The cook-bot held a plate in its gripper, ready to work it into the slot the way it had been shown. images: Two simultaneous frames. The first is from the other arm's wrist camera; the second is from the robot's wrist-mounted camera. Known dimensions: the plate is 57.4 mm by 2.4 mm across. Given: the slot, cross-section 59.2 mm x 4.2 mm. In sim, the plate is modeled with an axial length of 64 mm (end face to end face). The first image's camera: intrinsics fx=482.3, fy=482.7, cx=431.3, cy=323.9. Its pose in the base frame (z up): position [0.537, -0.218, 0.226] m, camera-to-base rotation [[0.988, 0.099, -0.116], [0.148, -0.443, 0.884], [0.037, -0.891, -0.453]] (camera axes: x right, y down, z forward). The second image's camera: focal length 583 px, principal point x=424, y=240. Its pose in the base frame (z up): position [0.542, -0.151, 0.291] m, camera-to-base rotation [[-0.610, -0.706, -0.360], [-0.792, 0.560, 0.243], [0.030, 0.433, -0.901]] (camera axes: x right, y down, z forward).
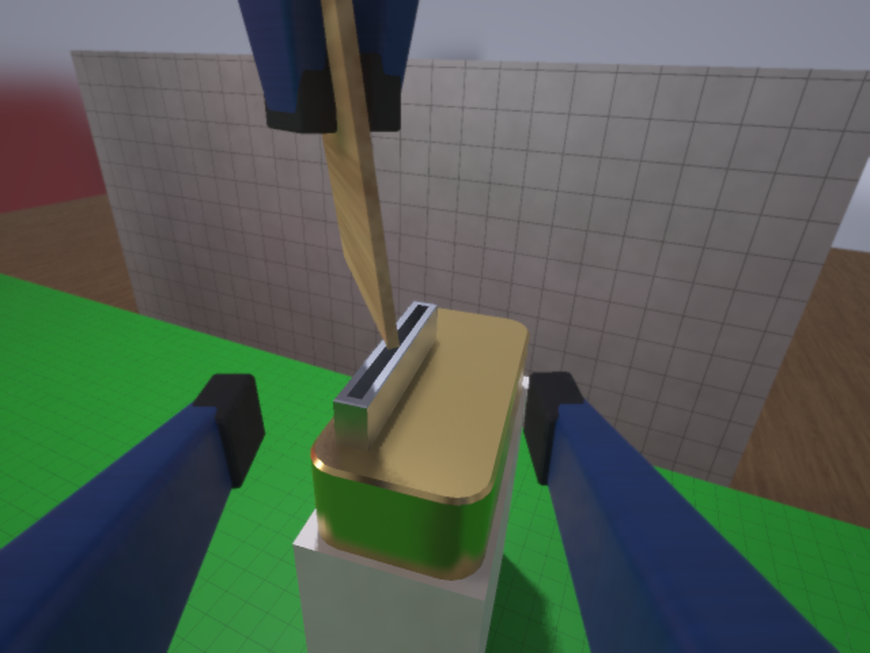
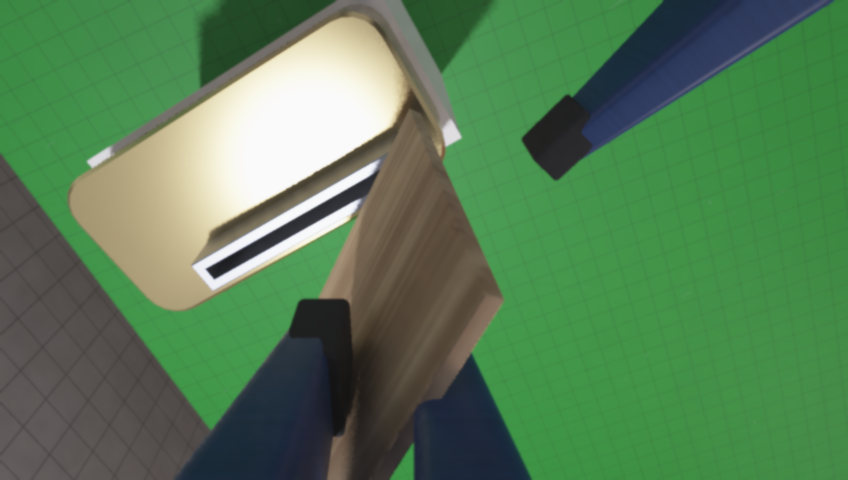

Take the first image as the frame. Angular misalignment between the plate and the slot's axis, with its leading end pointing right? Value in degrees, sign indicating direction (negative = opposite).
7

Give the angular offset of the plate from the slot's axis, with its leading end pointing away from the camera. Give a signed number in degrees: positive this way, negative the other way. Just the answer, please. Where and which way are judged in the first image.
1

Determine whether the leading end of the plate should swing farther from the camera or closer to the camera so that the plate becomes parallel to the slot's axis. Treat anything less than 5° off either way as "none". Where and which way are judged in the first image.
none

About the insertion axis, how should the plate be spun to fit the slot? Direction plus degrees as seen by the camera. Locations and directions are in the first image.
CW 34°

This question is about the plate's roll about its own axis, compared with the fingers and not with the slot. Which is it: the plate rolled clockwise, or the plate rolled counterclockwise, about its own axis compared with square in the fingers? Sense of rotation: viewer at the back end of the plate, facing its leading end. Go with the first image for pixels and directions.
Clockwise

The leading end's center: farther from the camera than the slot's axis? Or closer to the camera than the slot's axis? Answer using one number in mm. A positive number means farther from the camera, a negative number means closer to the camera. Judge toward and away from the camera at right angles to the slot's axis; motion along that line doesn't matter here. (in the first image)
-16.9
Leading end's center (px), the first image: x=366, y=293
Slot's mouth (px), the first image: x=394, y=343
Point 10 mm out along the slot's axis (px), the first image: x=394, y=313
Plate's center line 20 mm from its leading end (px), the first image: x=353, y=214
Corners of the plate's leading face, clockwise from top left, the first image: x=344, y=257, x=352, y=256, x=399, y=347, x=387, y=349
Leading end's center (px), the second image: x=356, y=230
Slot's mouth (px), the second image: x=301, y=223
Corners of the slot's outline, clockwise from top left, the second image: x=204, y=268, x=395, y=160, x=404, y=174, x=214, y=280
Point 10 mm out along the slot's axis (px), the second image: x=294, y=239
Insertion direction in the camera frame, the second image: [-0.03, -0.43, 0.90]
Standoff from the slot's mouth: 23.8 mm
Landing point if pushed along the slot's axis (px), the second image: x=363, y=191
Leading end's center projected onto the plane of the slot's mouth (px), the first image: x=368, y=374
